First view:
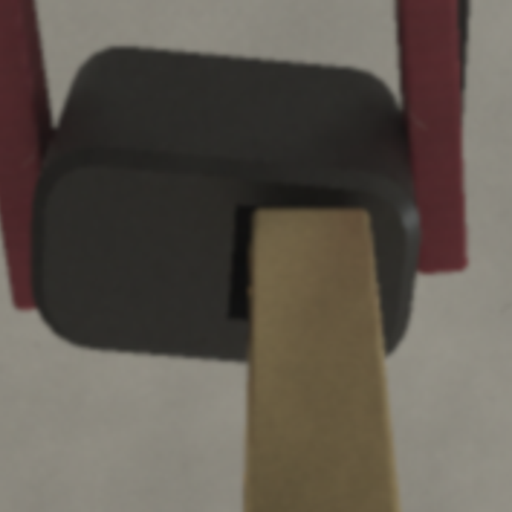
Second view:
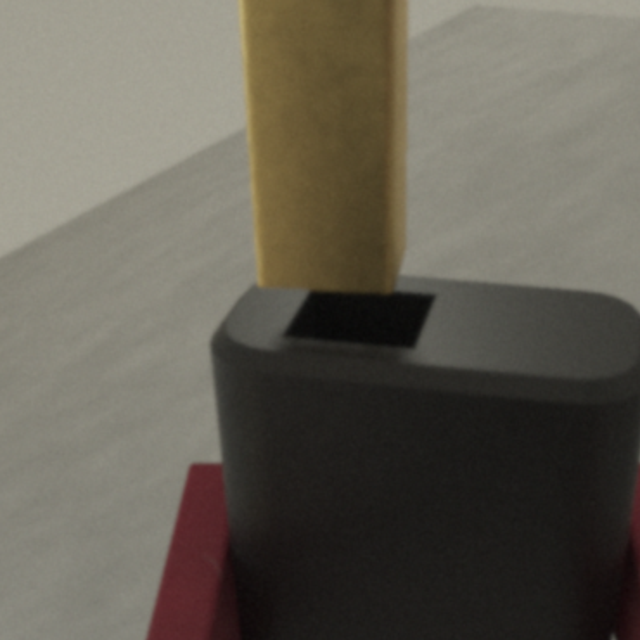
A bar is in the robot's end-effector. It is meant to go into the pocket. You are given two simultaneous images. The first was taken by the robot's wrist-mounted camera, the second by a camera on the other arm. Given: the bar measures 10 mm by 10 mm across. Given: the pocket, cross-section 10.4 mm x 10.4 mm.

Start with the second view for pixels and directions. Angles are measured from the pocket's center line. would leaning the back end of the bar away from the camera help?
no

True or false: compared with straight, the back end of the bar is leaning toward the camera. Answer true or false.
false

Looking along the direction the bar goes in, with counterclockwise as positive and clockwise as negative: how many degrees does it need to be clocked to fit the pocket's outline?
-5.1°

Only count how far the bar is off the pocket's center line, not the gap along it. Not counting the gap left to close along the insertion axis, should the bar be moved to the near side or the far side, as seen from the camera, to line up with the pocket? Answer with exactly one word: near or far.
far

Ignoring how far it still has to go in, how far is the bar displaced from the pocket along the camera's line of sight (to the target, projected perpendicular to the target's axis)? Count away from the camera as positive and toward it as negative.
-1.4 mm

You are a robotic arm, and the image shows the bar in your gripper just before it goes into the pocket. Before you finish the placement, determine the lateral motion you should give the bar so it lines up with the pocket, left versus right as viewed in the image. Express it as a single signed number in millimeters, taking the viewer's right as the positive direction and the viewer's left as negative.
+2.0 mm

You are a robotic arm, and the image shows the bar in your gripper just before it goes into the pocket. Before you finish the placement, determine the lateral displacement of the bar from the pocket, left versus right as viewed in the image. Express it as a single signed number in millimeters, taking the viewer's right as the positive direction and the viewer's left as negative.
-2.0 mm
